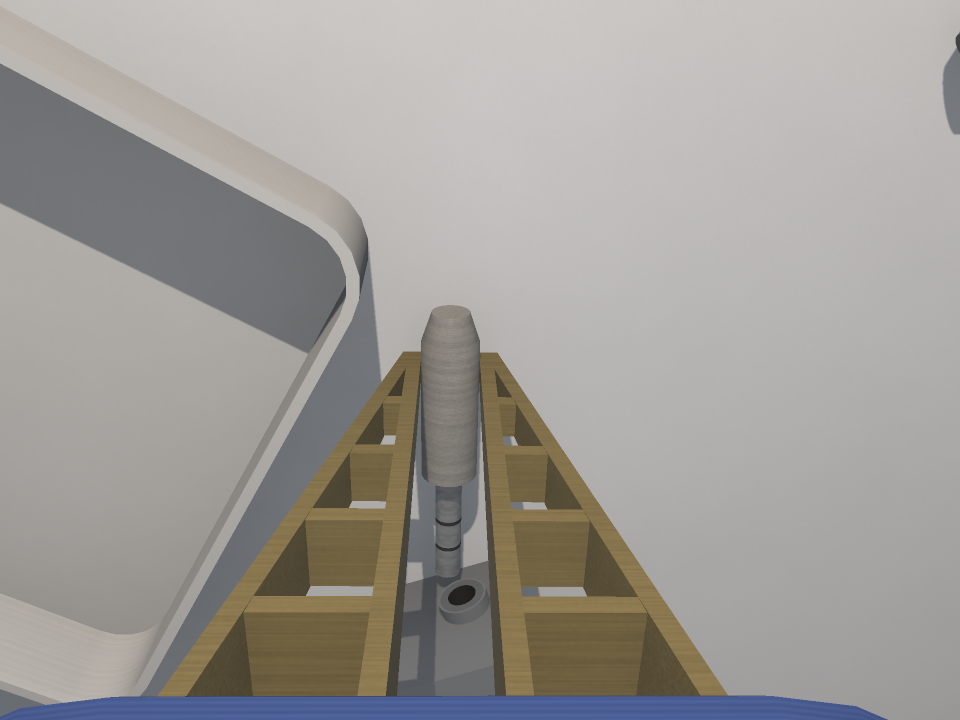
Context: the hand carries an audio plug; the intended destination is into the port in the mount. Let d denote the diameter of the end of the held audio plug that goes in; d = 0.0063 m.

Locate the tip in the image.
(447, 572)
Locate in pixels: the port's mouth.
(461, 595)
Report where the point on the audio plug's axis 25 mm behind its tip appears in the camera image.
(448, 489)
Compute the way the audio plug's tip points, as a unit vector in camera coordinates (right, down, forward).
[-0.03, 0.91, 0.41]
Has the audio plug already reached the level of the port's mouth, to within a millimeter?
yes
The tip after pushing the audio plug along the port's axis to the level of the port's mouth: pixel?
(448, 575)
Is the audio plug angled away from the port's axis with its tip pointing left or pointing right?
left
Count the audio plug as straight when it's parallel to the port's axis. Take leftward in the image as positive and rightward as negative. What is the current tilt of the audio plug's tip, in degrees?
17°
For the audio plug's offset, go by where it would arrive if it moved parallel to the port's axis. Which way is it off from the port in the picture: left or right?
Left
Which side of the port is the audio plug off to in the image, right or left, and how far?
Left, 1.2 mm
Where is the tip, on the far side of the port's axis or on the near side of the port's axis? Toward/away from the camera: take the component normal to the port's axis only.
far side
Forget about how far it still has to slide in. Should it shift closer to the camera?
Yes
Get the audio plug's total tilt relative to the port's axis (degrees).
18°
